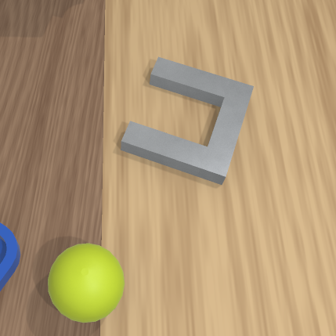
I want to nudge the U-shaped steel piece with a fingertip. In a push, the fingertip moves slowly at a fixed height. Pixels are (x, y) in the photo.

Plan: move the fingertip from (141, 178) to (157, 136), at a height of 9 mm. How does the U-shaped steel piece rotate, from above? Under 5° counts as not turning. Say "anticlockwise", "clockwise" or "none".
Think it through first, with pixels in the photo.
In the photo, it goes mostly up.
The center of mass is at (197, 120).
The push's line passes left of the center of mass.
Pushing up, left of the center of mass, turns it clockwise.
Answer: clockwise
